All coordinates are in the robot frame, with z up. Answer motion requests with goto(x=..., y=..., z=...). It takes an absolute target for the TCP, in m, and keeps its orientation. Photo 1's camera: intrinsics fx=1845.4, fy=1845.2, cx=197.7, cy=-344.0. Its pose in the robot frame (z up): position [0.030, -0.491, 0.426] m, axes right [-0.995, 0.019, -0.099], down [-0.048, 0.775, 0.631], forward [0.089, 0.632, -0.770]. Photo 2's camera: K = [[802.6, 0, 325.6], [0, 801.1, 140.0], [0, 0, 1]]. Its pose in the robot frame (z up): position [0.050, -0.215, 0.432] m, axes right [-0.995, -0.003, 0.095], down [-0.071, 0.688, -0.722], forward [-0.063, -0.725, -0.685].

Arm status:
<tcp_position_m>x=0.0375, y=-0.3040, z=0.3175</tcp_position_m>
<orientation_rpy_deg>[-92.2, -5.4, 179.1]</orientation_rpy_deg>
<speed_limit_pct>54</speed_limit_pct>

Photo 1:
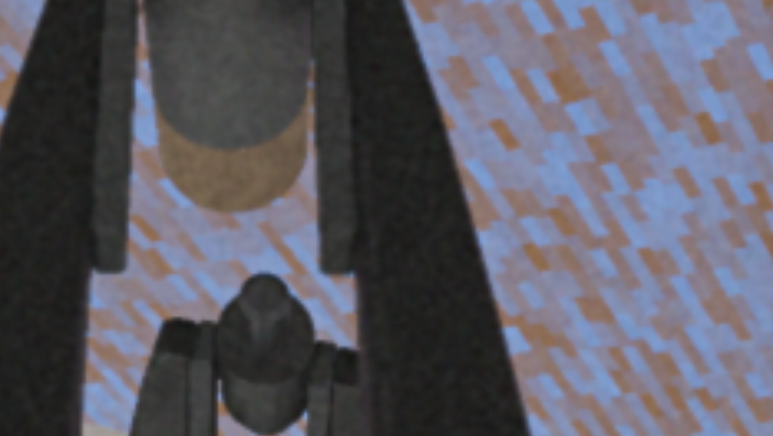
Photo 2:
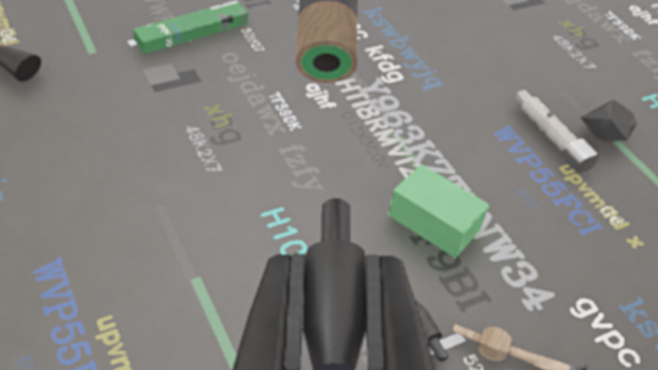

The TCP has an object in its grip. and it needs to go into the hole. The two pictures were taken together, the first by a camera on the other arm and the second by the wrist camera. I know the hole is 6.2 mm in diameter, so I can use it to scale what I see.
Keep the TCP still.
goto(x=0.0375, y=-0.3040, z=0.3175)
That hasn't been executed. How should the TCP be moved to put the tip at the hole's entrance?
goto(x=0.0400, y=-0.3388, z=0.3239)
